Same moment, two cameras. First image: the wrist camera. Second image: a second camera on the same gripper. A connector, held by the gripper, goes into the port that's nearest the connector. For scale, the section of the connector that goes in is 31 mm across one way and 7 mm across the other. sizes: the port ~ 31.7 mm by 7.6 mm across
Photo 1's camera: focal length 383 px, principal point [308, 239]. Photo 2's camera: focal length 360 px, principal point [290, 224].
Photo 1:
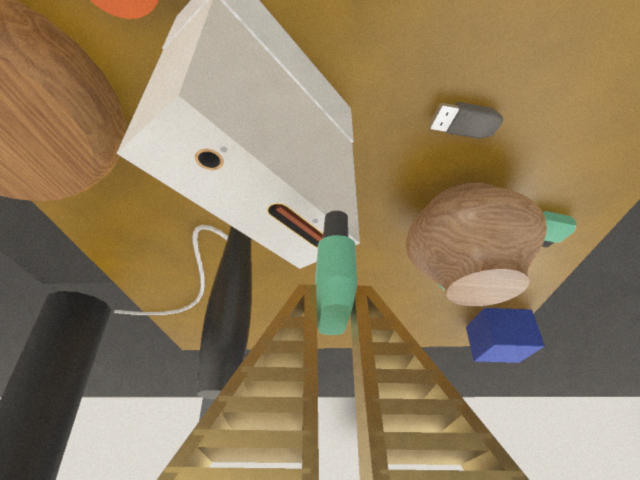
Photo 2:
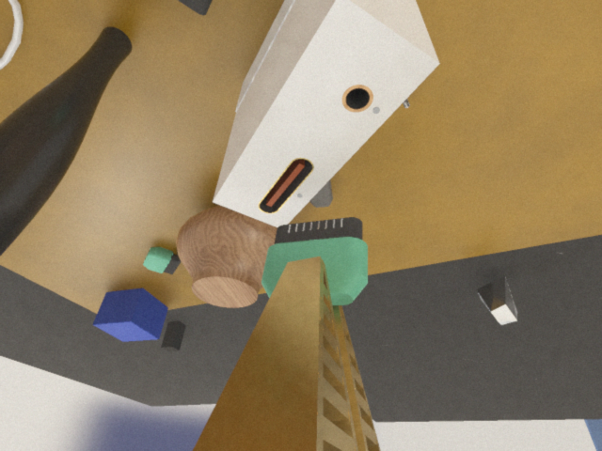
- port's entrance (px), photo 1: [301, 227]
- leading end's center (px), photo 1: [333, 237]
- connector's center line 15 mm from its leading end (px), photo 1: [333, 279]
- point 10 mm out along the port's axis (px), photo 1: [300, 250]
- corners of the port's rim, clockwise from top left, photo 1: [263, 210], [279, 201], [334, 242], [319, 249]
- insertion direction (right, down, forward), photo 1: [0.02, -0.81, 0.58]
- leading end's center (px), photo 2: [318, 226]
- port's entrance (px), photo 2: [284, 188]
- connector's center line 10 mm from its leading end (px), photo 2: [315, 250]
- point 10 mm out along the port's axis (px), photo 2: [281, 209]
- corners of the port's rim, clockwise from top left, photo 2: [296, 155], [316, 165], [273, 215], [256, 208]
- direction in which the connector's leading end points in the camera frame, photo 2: [0.13, -0.79, 0.60]
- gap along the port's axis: 11 mm
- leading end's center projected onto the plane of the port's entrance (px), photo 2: [318, 202]
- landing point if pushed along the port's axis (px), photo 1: [332, 210]
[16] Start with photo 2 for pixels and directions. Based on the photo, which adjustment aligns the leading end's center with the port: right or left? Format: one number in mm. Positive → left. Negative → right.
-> 13
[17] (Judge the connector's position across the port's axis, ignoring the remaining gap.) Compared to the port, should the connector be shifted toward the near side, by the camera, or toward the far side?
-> Toward the near side, 7 mm.
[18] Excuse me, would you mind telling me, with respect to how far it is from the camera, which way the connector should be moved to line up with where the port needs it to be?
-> Nearer the camera
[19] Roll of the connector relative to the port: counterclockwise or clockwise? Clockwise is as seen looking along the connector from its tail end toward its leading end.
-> clockwise
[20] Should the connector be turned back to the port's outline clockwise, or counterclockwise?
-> counterclockwise
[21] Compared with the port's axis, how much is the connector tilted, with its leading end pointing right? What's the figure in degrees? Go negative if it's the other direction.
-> 3.9
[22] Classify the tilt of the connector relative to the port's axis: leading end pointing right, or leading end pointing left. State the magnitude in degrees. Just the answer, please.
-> 3.9° right
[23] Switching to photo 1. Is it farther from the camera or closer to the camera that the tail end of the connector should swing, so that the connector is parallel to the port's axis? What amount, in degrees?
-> 3.9° closer
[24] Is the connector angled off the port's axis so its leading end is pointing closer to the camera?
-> yes
